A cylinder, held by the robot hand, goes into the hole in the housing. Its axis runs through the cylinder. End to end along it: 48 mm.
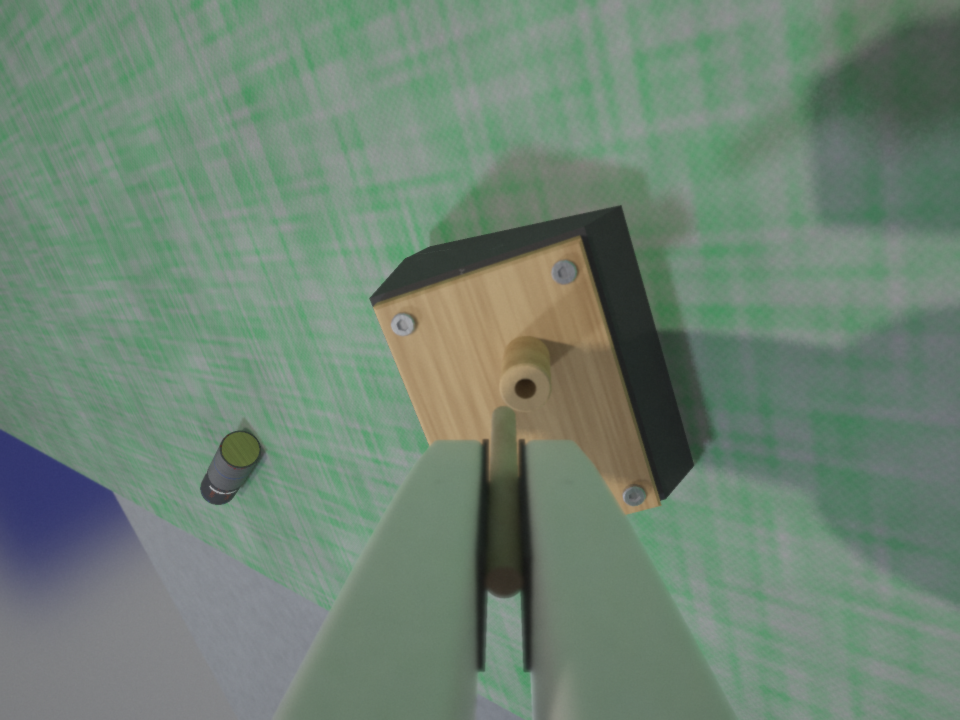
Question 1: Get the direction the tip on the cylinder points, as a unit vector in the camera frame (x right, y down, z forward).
[0.03, -0.32, 0.95]

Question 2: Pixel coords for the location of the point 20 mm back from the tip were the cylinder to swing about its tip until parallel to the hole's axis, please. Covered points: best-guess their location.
x=498, y=471

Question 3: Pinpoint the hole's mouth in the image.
x=525, y=388

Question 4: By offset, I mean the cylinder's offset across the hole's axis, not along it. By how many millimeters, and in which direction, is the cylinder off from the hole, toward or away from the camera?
1 mm toward the camera

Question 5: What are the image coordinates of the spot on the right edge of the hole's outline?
x=536, y=389

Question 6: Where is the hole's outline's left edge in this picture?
x=514, y=387

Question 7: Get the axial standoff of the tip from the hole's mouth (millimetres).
17

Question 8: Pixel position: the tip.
x=503, y=416

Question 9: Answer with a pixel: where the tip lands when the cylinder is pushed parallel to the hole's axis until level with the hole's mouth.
x=507, y=382

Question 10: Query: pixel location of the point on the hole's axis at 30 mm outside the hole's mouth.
x=523, y=457

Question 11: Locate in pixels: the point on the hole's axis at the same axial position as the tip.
x=524, y=423

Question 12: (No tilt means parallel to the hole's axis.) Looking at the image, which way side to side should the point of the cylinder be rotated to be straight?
Right

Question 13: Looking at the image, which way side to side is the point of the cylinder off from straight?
Left

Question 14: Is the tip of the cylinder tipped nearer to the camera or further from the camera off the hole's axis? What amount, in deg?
1° further
